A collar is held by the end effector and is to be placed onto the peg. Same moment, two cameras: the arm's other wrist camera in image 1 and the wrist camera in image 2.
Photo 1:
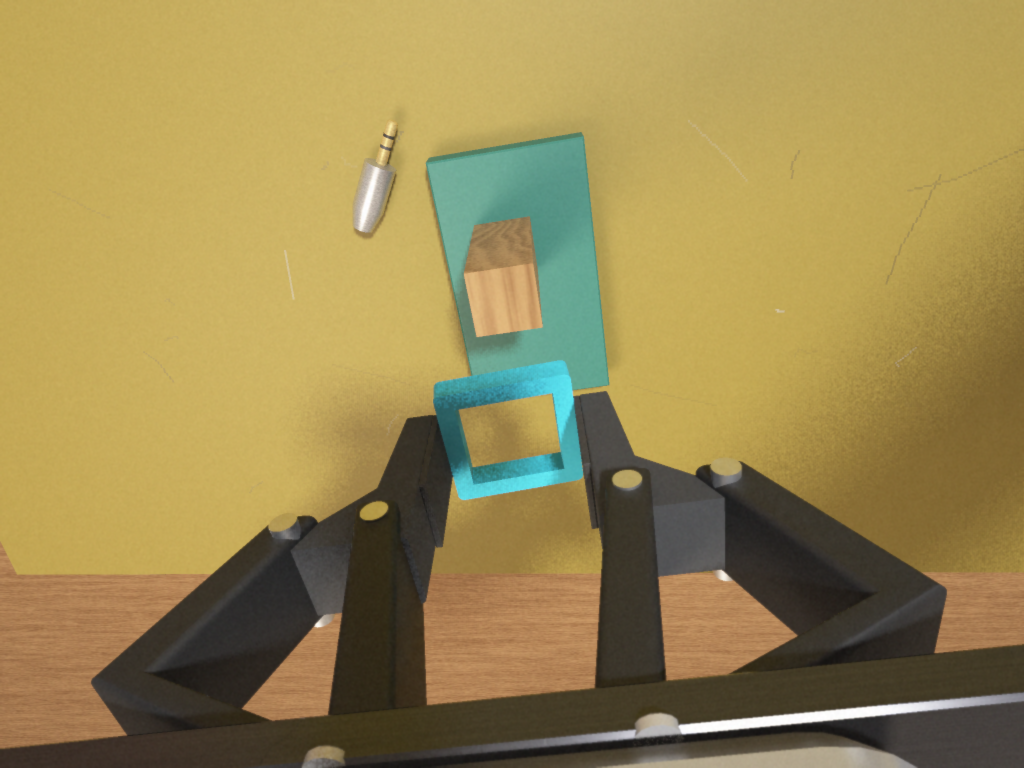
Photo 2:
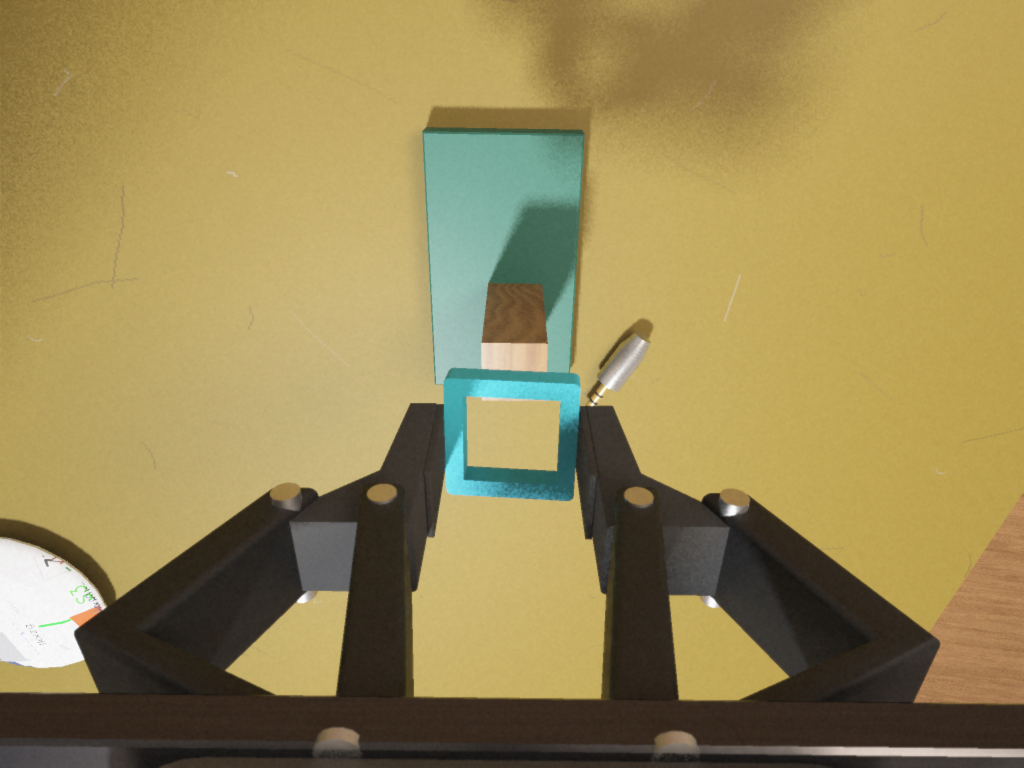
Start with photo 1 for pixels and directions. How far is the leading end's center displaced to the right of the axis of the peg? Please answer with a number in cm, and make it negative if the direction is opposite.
+0.2
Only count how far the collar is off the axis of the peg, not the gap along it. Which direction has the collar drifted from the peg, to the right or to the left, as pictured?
It has drifted to the right.
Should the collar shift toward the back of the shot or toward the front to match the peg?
Toward the front
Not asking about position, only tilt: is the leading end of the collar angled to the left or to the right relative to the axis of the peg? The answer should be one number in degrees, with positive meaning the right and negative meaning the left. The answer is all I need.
-5
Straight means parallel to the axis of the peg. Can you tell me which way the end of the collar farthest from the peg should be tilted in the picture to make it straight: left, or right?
Left
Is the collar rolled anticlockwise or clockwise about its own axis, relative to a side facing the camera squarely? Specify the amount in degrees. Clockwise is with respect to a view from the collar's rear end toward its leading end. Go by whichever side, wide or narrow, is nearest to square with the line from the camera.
Anticlockwise, 3°
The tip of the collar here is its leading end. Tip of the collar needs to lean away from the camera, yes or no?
Yes
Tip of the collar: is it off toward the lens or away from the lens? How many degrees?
Toward the lens, 4°
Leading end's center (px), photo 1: [509, 424]
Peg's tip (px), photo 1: [504, 301]
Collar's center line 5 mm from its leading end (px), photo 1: [511, 438]
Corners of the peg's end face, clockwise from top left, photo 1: [463, 273], [533, 263], [542, 327], [476, 337]
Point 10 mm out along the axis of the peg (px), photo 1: [503, 315]
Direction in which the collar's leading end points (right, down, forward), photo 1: [-0.08, -0.54, 0.84]
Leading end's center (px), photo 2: [512, 428]
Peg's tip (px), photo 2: [514, 372]
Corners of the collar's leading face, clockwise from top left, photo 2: [447, 366], [580, 372], [573, 486], [450, 479]
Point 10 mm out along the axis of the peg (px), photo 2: [514, 389]
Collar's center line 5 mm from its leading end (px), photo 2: [510, 439]
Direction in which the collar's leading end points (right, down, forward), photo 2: [0.08, -0.41, 0.91]
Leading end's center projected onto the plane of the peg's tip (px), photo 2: [513, 339]
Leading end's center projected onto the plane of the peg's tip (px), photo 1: [511, 335]
